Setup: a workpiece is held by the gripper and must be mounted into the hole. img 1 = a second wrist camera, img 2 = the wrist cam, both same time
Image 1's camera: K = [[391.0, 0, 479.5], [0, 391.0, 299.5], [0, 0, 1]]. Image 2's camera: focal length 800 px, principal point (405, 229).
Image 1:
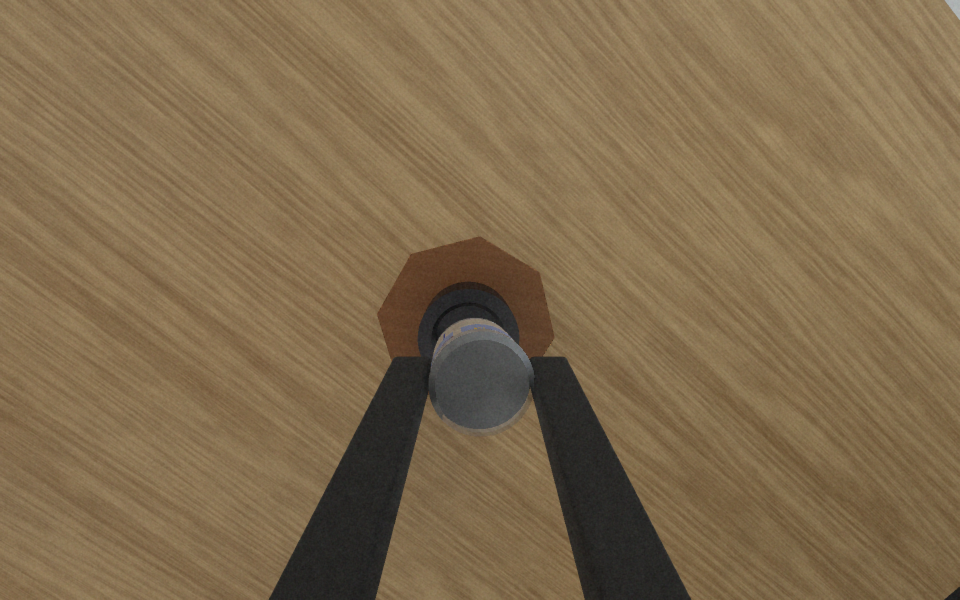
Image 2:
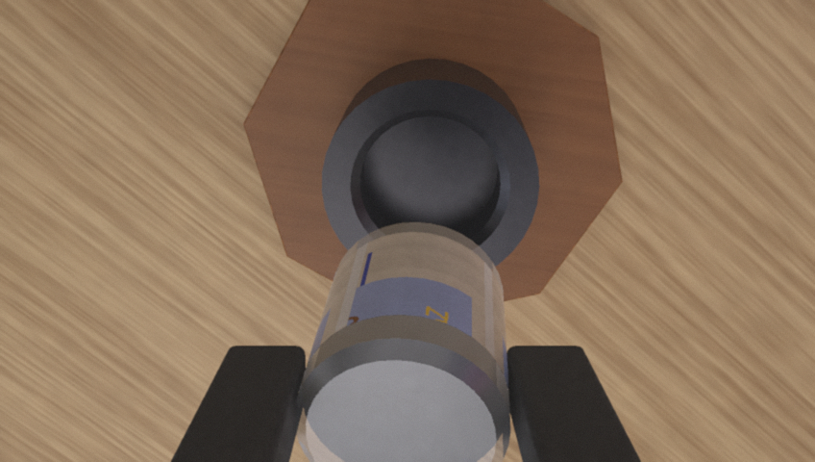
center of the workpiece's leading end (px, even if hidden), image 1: (474, 357)
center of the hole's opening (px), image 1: (468, 339)
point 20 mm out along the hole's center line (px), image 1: (469, 351)
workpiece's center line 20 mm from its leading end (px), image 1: (478, 370)
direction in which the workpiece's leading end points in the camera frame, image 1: [-0.08, -0.07, 0.99]
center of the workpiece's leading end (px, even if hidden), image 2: (418, 292)
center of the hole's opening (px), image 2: (429, 188)
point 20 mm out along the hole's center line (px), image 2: (428, 219)
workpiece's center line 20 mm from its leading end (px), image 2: (409, 360)
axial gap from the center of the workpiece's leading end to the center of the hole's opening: 0.043 m
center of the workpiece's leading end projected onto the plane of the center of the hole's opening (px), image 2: (422, 209)
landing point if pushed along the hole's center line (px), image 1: (472, 328)

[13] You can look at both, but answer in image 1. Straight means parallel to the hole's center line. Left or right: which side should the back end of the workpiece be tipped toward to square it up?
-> Left

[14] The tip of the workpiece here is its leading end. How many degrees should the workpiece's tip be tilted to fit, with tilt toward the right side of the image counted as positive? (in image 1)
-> 2°

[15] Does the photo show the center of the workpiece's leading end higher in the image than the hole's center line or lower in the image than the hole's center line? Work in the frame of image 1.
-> higher

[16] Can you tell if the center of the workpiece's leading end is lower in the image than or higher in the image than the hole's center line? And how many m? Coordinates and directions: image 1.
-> 0.005 m higher

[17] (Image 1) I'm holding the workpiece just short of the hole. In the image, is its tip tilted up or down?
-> Down

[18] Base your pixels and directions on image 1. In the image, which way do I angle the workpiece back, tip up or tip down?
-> Tip up

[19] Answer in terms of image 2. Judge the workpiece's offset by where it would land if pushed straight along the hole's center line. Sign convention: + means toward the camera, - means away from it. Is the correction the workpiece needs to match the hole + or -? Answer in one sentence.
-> The correction is +.

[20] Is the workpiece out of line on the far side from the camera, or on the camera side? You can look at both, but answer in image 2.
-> On the far side from the camera, 5 mm.
